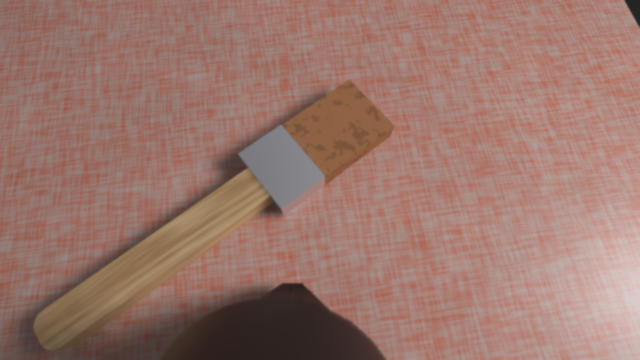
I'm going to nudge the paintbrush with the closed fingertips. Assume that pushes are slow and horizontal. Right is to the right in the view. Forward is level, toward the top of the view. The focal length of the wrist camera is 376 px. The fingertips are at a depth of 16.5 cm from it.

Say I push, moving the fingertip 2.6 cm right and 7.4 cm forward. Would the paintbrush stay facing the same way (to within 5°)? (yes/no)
no
